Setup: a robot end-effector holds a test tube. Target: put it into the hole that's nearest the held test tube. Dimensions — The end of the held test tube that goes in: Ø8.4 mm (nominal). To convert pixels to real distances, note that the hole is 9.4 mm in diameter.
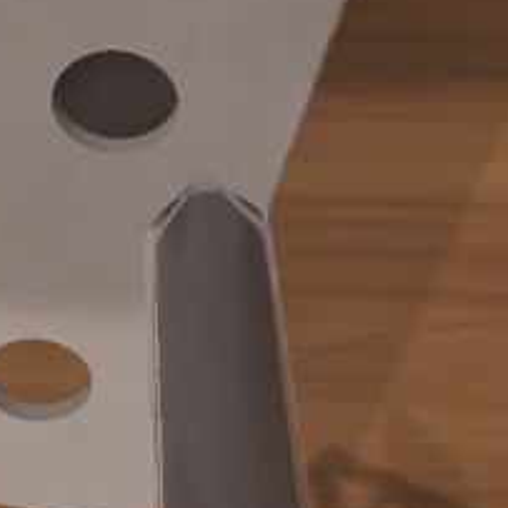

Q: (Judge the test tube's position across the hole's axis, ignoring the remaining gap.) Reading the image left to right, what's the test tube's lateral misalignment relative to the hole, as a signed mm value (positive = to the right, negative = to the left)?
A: +7 mm

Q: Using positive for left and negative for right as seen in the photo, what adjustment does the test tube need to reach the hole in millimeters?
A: +7 mm

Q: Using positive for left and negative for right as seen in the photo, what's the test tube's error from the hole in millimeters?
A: -7 mm

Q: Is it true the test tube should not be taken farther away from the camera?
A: No

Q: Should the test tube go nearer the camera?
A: No

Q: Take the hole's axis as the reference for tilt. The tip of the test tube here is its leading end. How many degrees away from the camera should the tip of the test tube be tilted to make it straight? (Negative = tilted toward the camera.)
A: -7°

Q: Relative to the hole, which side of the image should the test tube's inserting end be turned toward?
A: Right

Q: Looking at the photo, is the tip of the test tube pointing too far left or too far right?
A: It's pointing too far left.
